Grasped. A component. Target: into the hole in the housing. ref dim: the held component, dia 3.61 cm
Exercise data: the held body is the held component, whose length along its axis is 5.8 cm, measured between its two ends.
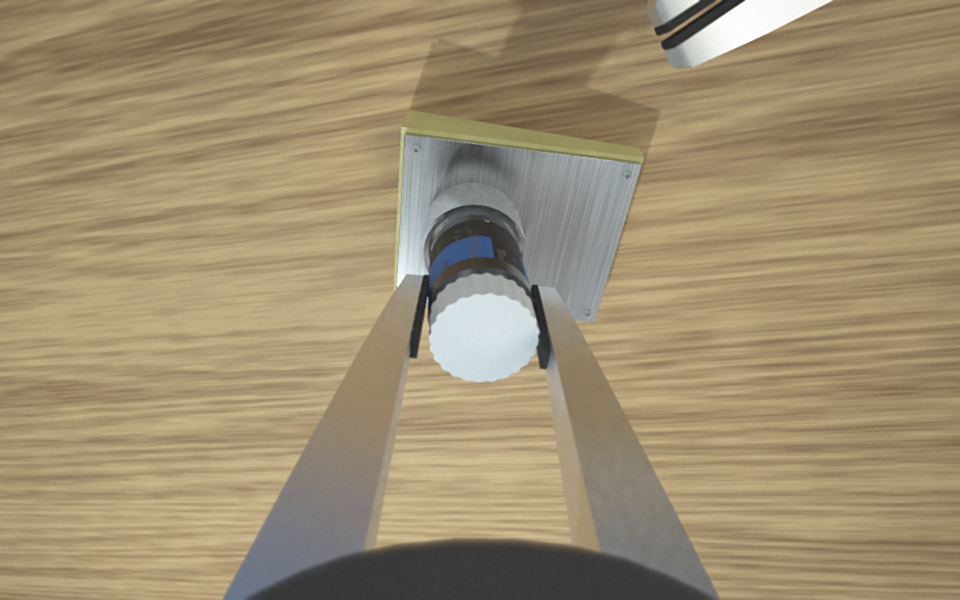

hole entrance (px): [473, 255]
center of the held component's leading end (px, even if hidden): [474, 254]
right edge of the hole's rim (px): [518, 253]
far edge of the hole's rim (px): [475, 293]
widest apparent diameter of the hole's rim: 91 px
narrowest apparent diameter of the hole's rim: 81 px
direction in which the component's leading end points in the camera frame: [-0.06, -0.54, 0.84]
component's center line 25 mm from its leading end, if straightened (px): [476, 284]
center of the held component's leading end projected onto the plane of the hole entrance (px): [474, 244]

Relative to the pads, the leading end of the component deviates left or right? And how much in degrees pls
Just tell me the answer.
3.5° left

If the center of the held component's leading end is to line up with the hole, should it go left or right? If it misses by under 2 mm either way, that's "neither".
neither

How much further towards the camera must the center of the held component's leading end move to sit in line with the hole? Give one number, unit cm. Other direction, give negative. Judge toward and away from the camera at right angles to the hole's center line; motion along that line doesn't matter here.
-0.52

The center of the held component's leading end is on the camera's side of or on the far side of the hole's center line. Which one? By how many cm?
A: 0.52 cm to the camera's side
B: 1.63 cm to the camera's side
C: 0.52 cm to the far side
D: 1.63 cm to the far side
A

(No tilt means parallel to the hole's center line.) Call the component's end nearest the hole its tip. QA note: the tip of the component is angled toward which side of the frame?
Left
